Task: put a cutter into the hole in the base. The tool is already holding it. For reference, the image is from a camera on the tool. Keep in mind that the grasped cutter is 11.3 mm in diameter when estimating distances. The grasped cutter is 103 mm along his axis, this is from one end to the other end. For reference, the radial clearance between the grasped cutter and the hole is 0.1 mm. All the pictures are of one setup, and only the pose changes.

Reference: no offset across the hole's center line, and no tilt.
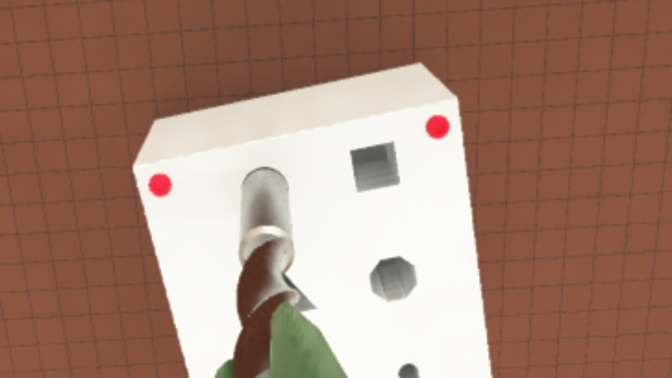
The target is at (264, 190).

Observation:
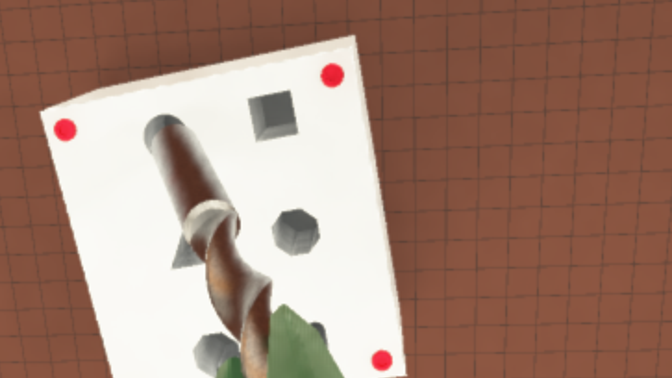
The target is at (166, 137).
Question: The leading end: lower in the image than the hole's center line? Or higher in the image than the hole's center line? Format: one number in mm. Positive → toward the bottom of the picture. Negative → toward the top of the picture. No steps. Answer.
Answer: -0.1
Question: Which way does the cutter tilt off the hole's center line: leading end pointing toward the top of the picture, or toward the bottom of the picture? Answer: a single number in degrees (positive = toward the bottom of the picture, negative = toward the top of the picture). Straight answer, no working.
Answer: -11.3
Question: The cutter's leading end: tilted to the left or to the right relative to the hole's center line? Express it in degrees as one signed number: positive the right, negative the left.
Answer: -19.6
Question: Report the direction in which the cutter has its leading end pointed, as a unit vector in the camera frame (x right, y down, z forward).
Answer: [-0.23, -0.52, 0.82]

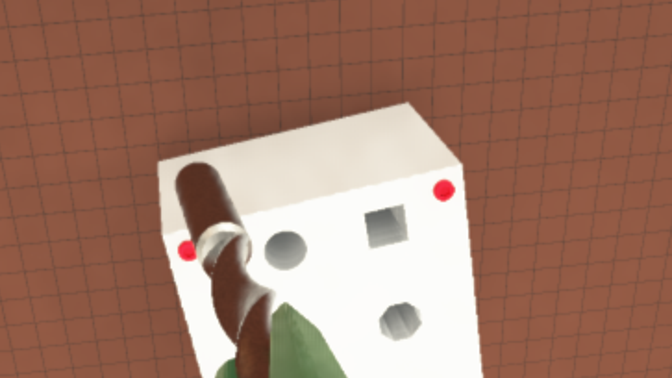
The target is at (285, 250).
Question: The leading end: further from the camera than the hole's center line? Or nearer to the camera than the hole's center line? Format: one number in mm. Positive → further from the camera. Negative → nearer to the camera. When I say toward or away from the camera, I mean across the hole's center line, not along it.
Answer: -27.0
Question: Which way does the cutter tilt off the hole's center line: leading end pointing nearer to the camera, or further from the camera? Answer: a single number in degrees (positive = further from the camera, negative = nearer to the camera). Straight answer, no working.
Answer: 2.9
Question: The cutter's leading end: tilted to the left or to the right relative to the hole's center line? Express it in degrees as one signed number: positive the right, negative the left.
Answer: -4.3
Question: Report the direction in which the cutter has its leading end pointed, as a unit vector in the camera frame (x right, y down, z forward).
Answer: [-0.17, -0.44, 0.88]

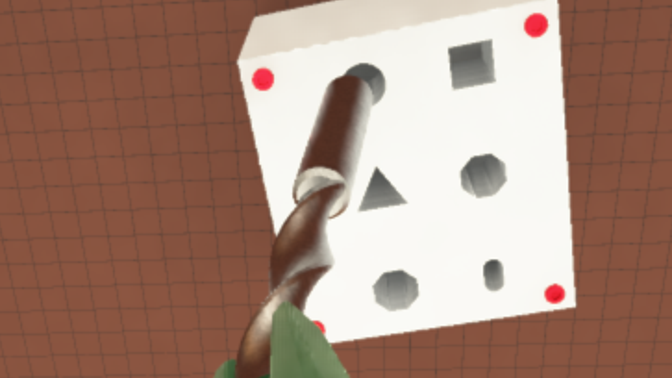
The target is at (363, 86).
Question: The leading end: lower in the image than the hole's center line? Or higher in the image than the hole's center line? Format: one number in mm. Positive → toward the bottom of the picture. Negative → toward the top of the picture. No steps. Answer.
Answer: -4.0
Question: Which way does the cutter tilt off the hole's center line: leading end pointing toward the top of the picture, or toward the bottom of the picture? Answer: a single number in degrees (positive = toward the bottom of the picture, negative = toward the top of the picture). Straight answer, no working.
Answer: -8.4
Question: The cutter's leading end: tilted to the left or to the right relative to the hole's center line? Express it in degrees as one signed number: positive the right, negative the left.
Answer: 6.8
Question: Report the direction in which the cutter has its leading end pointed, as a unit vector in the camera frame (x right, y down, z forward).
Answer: [0.19, -0.61, 0.77]

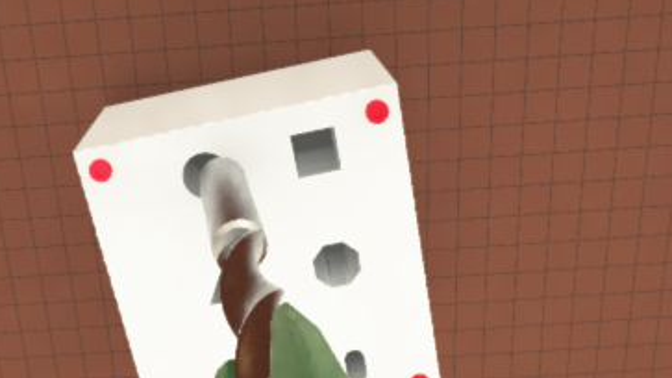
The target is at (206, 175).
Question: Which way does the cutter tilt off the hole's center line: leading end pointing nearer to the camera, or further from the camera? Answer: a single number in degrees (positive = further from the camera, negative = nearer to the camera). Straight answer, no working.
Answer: -1.0
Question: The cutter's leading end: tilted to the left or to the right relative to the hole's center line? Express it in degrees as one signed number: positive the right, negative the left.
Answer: -6.3
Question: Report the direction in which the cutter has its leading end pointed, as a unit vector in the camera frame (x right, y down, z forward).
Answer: [-0.11, -0.45, 0.89]
